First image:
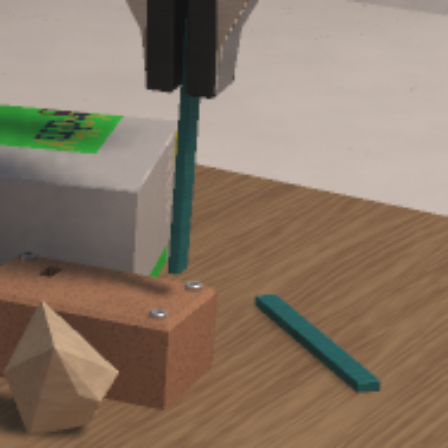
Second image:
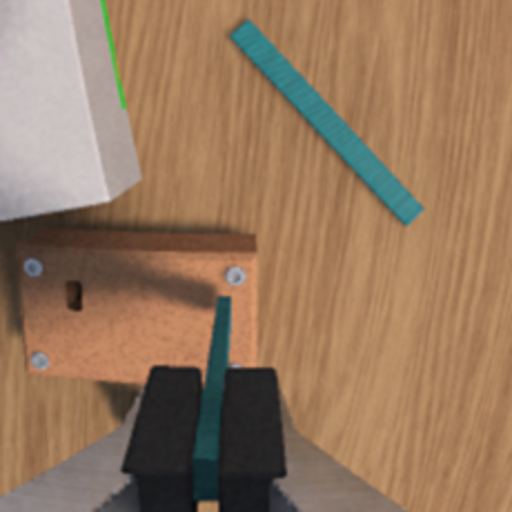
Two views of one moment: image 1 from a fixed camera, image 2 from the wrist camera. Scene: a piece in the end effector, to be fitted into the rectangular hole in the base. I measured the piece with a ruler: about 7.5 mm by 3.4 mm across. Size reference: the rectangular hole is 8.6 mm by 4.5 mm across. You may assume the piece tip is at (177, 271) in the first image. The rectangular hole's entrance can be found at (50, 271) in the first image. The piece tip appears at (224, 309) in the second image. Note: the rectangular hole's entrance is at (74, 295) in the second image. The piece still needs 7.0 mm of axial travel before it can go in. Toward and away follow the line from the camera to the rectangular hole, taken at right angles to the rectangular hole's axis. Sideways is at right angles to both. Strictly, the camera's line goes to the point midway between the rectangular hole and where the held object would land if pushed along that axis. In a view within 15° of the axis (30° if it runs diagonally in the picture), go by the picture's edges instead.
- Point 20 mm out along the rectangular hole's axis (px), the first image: (52, 205)
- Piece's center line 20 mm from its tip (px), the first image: (182, 202)
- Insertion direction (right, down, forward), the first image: [-0.04, 0.89, 0.45]
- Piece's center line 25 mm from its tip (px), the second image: (220, 346)
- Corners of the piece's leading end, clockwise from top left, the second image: (217, 295), (231, 295), (231, 324), (217, 323)
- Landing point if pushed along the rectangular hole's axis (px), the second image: (225, 300)
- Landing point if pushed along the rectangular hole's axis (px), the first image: (176, 294)

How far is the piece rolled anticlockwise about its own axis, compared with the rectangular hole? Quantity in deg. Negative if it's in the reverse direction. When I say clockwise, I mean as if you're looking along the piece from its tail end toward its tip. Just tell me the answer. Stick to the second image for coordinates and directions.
0

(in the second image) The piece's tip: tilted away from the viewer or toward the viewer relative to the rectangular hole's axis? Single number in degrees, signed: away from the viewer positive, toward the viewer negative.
1

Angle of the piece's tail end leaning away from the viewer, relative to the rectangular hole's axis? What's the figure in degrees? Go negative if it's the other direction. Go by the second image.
-1

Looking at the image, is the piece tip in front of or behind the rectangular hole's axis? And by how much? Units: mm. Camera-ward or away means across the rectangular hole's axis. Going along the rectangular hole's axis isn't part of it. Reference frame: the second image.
17.7 mm in front

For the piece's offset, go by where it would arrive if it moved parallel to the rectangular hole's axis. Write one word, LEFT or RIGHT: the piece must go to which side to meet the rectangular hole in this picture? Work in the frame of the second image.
LEFT

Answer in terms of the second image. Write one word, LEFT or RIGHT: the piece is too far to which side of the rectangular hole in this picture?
RIGHT

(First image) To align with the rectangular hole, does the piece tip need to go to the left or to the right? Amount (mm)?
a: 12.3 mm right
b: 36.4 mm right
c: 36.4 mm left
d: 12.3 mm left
c

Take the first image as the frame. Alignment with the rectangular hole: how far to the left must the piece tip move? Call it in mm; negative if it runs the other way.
36.4
